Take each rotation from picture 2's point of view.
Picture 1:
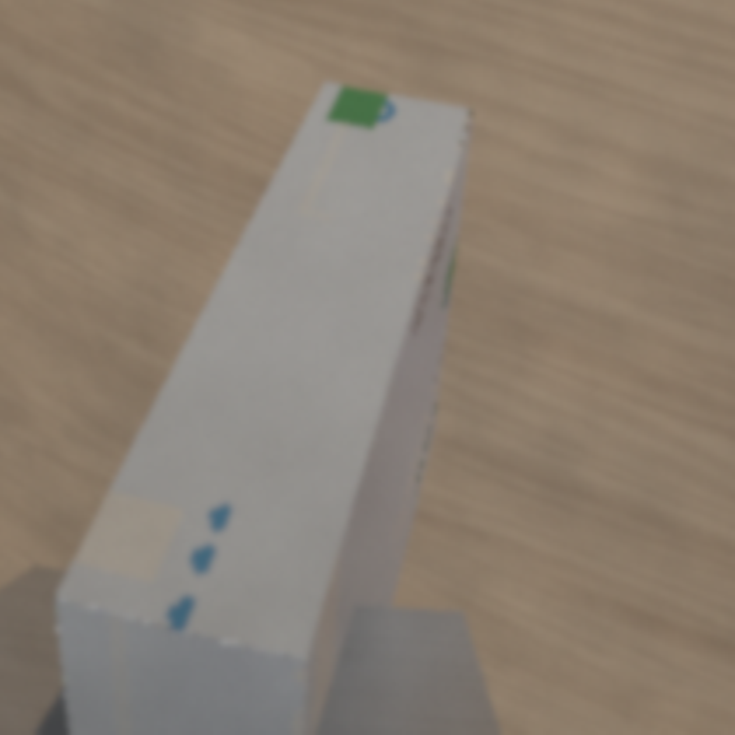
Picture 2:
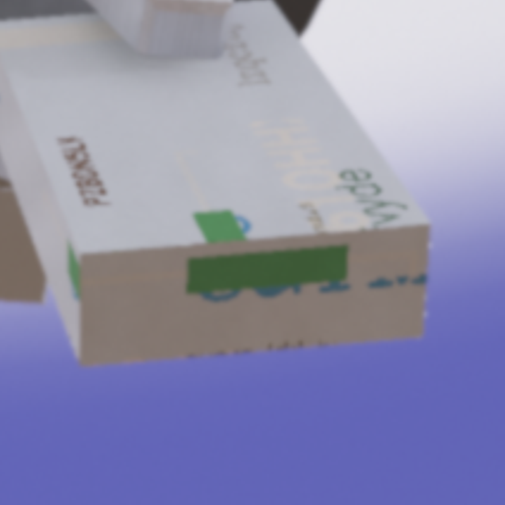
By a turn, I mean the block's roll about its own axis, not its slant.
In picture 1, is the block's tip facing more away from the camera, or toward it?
Away

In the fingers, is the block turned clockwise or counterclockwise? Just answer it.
Counterclockwise
